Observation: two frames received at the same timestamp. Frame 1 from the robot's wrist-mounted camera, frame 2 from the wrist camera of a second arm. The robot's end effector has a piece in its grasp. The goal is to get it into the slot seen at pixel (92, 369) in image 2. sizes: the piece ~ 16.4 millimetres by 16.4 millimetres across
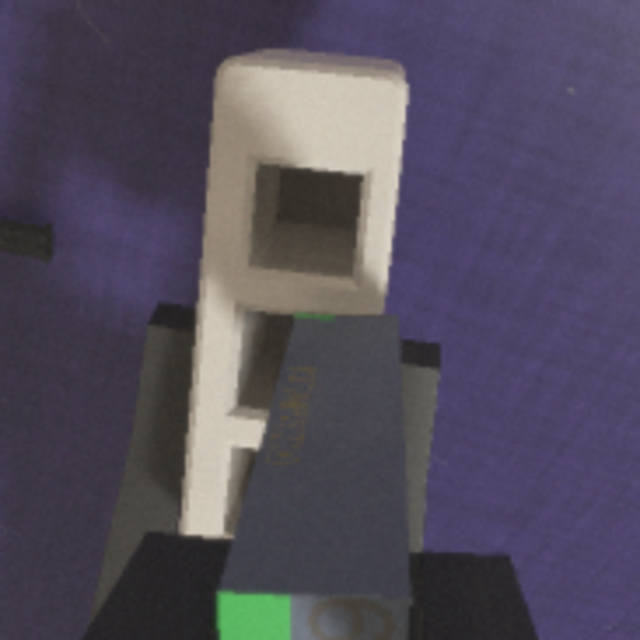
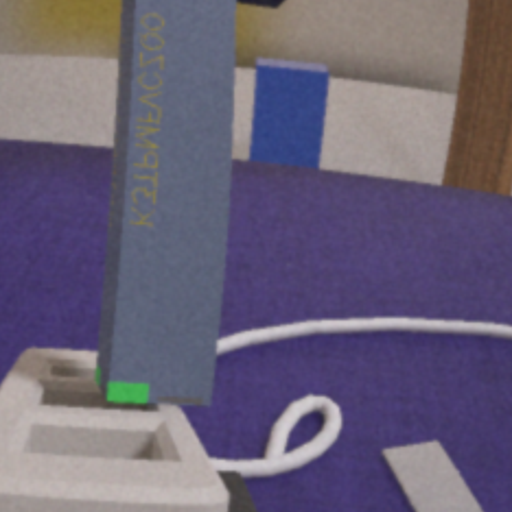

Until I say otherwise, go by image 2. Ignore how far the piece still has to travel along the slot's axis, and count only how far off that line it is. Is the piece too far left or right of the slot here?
right
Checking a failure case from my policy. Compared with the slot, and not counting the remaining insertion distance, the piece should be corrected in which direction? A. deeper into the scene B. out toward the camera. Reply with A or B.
A
